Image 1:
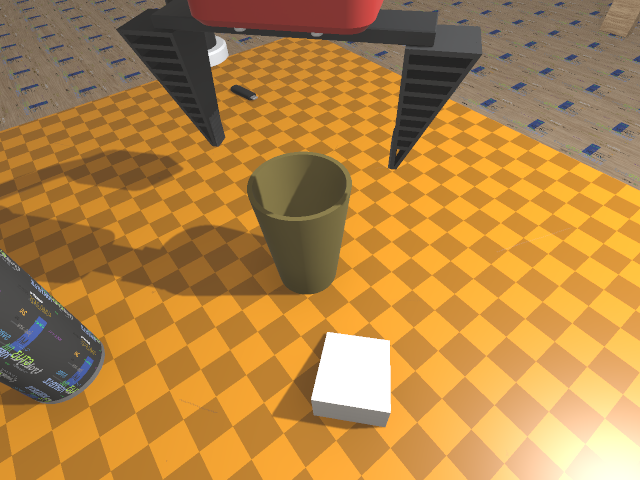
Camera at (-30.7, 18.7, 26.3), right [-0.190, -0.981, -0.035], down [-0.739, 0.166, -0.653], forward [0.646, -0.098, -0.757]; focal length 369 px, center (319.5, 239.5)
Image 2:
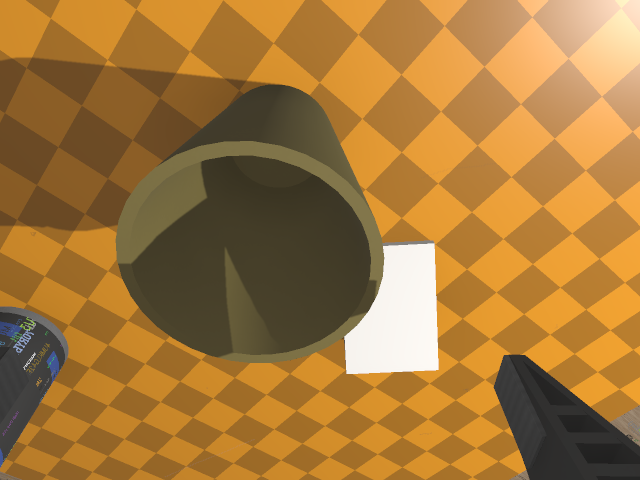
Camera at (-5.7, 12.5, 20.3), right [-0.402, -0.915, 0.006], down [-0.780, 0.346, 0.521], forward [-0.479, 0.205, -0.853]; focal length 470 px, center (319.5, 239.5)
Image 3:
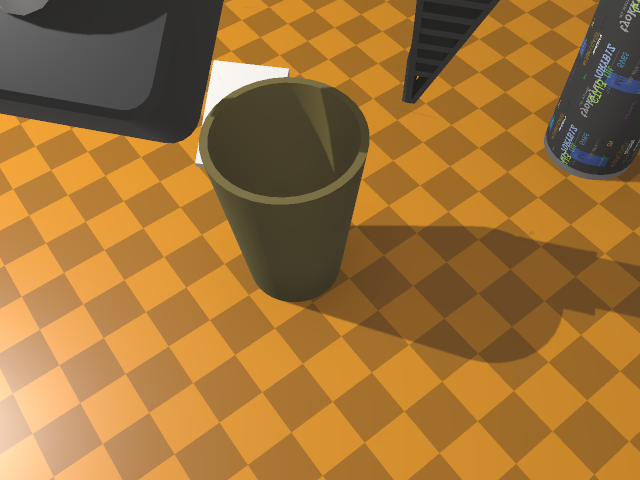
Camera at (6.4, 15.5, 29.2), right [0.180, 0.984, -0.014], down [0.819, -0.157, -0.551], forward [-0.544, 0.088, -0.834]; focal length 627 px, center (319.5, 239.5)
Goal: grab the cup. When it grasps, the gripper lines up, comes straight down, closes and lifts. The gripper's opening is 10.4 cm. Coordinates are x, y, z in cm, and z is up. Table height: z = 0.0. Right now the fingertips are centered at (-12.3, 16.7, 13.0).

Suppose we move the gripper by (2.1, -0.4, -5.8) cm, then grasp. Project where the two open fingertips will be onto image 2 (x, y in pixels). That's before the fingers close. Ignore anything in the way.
(87, 168) and (434, 176)

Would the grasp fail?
No.
